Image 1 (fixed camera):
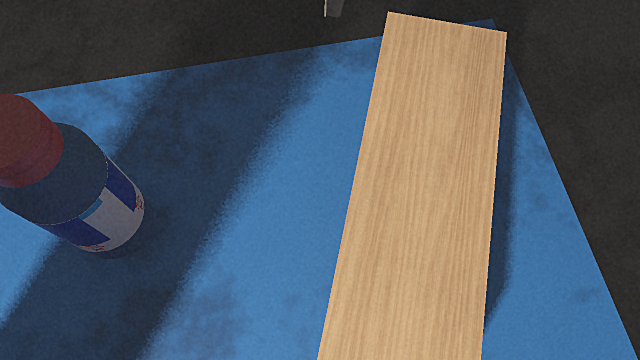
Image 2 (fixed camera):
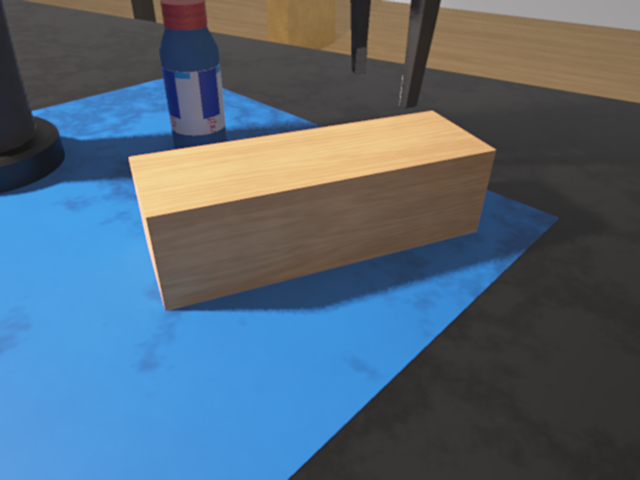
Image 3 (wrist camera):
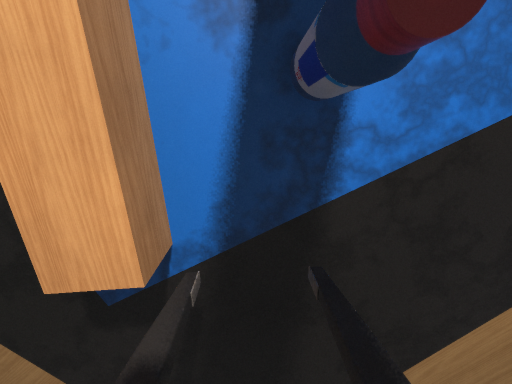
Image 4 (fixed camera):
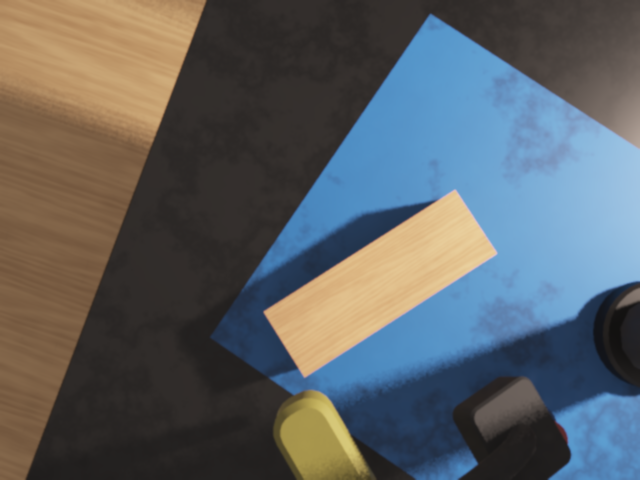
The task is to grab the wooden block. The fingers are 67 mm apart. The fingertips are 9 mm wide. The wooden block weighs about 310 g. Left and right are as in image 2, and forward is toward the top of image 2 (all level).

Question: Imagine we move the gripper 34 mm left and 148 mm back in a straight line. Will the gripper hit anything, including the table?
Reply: Yes.
